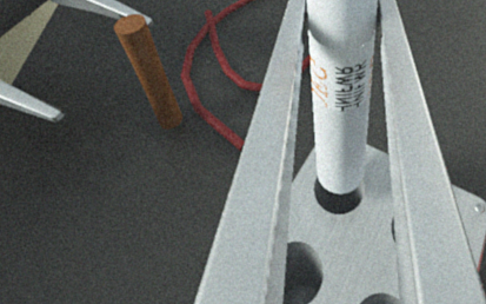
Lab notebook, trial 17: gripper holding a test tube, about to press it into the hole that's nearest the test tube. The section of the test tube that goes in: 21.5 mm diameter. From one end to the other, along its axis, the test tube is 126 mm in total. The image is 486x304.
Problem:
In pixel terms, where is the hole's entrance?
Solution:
[339, 188]

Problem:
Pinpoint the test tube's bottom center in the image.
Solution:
[340, 171]

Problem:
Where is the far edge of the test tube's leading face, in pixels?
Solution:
[340, 151]

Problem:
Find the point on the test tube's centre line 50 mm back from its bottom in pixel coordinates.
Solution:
[341, 106]

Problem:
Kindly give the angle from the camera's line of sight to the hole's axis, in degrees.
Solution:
26 degrees

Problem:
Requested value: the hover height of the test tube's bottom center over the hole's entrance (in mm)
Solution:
10.7 mm

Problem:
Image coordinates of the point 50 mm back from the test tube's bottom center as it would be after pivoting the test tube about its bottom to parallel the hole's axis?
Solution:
[340, 105]

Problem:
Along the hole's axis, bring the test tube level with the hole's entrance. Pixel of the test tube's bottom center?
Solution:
[340, 182]

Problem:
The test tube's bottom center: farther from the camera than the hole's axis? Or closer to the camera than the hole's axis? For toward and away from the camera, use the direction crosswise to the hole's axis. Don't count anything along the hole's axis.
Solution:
farther

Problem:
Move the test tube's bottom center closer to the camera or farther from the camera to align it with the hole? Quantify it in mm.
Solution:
closer, 2.6 mm

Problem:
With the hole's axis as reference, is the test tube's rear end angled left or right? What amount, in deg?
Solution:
0 degrees

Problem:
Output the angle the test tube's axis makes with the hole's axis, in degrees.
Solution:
0 degrees
